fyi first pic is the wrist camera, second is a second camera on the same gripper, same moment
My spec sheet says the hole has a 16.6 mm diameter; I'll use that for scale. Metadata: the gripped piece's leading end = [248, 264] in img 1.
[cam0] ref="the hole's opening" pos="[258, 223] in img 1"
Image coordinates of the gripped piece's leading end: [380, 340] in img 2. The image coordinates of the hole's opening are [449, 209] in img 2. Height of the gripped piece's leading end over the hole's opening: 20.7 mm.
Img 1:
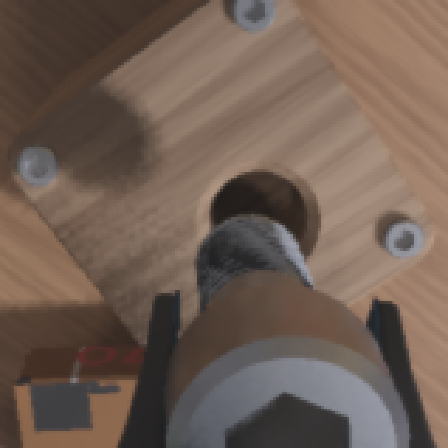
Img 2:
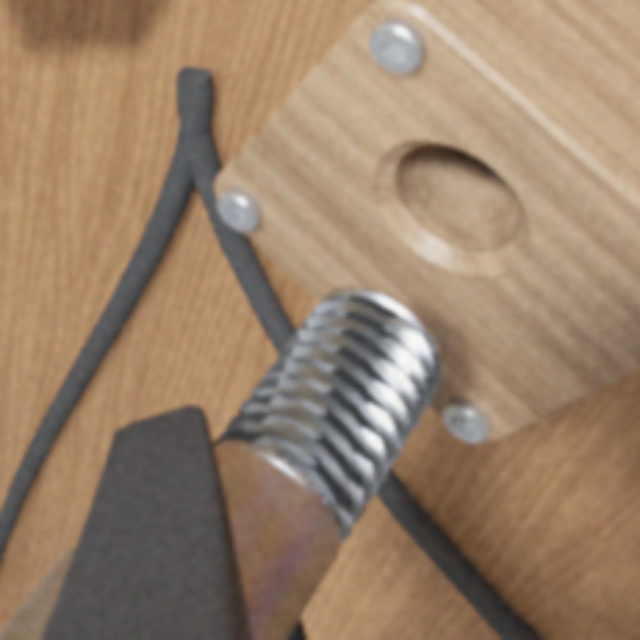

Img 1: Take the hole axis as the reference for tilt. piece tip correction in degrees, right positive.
2

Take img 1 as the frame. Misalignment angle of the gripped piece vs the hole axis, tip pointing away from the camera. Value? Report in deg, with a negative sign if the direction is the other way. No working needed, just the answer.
-2
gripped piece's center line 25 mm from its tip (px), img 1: [262, 330]
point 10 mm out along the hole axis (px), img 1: [260, 240]
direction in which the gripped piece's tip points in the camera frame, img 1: [-0.04, -0.42, 0.91]
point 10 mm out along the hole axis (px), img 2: [413, 262]
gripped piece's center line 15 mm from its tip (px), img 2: [315, 437]
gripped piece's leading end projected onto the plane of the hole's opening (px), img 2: [457, 223]
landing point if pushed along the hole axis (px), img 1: [245, 225]

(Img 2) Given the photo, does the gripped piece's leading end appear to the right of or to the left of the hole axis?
right

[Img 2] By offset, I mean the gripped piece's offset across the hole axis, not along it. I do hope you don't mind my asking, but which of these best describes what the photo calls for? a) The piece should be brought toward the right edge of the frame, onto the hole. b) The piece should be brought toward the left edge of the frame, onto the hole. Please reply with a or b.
b
